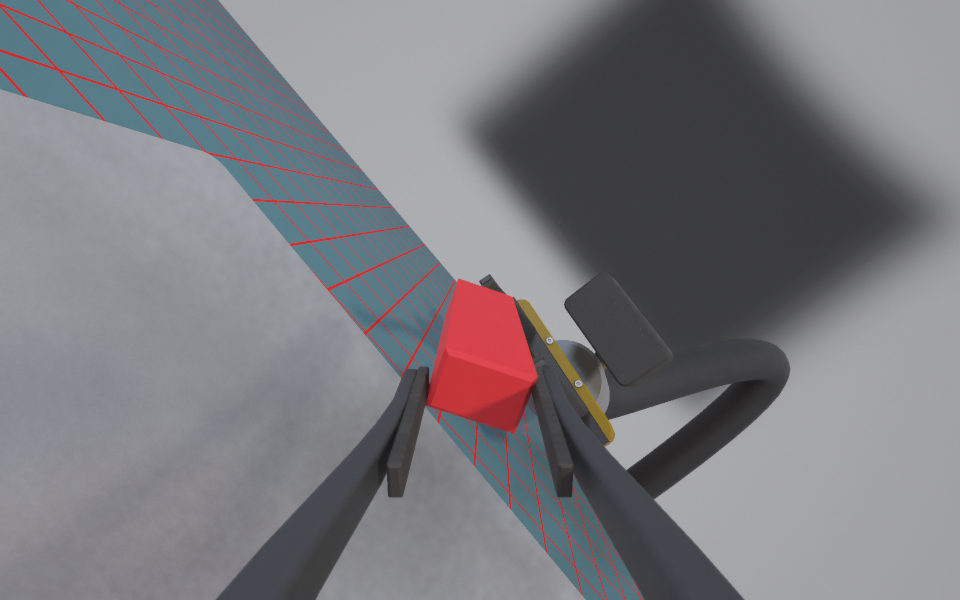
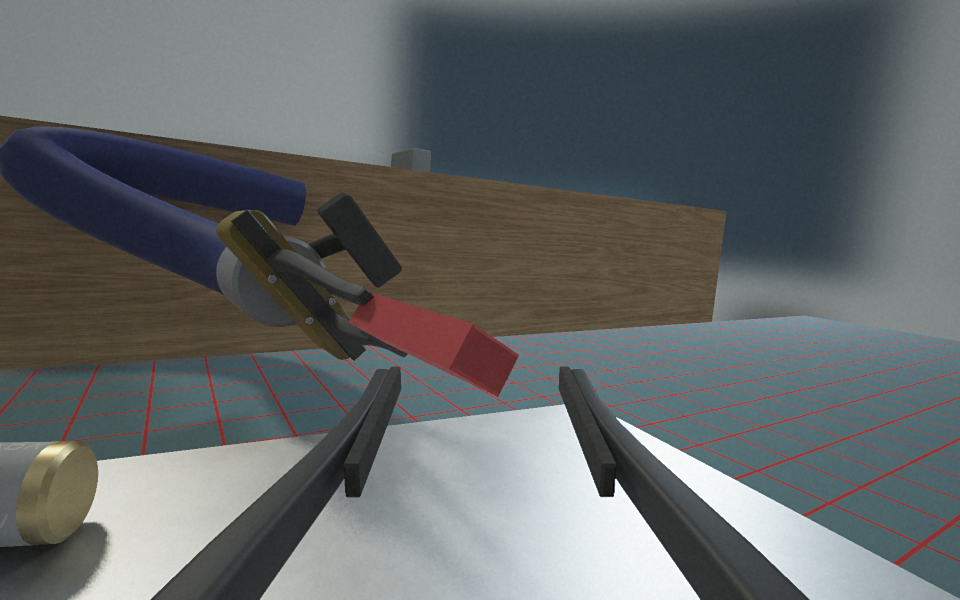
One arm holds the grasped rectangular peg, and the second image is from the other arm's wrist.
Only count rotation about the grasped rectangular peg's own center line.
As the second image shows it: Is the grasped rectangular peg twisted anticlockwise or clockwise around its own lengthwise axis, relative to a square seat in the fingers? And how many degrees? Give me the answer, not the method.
Anticlockwise, 19°
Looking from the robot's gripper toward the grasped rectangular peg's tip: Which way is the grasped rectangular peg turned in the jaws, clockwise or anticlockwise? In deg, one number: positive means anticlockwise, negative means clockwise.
-19
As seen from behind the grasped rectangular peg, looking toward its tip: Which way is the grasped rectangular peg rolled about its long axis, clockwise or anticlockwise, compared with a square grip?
Clockwise
